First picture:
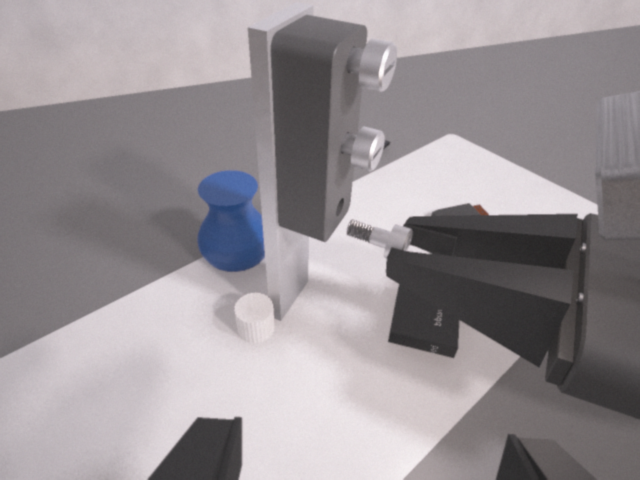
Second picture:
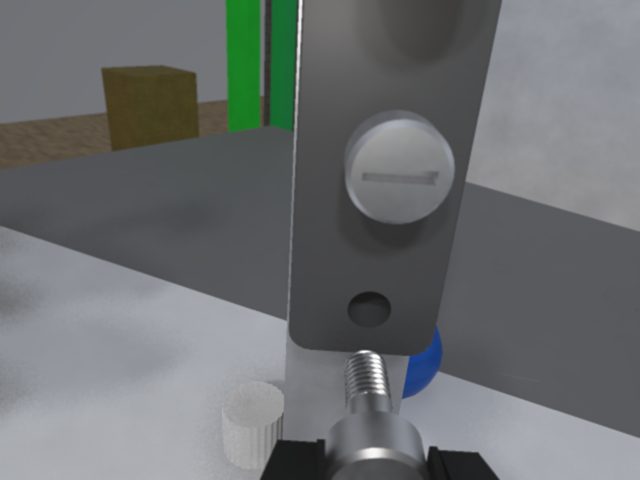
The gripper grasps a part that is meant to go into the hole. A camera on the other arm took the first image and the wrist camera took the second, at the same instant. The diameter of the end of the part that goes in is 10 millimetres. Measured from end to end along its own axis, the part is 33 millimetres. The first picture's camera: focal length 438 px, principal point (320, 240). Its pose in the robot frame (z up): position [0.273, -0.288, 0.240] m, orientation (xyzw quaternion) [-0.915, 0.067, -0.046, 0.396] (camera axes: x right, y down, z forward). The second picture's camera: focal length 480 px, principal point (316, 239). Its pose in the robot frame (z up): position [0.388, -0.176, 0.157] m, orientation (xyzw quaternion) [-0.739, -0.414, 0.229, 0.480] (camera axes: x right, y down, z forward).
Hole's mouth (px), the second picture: (369, 309)
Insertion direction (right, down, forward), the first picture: [-0.90, -0.32, 0.30]
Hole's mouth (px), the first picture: (340, 207)
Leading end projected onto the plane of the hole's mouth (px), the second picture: (363, 347)
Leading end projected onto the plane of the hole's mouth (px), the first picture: (338, 223)
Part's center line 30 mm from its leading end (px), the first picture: (401, 244)
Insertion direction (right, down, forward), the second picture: [0.03, -0.43, 0.90]
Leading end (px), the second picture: (365, 365)
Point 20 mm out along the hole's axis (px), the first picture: (375, 218)

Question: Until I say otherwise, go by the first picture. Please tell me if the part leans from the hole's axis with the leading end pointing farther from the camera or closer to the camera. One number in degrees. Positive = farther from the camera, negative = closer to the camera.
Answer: 0
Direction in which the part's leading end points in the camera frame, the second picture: [0.03, -0.43, 0.90]

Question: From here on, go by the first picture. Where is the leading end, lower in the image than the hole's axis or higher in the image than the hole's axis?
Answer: Lower
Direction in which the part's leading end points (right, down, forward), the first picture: [-0.90, -0.32, 0.30]
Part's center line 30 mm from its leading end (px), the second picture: (375, 476)
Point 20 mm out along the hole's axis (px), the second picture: (376, 366)

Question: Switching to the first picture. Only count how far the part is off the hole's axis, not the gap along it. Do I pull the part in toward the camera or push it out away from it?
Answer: Pull it in toward the camera, 7 mm.

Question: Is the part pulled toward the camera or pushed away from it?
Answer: pushed
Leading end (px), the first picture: (349, 227)
